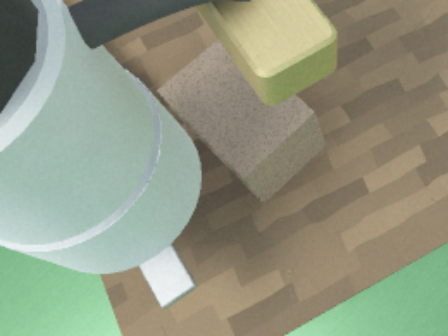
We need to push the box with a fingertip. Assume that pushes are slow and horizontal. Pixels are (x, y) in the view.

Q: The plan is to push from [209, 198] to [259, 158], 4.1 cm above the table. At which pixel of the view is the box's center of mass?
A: [246, 119]

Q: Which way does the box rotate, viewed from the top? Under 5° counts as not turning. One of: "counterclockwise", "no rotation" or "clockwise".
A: counterclockwise
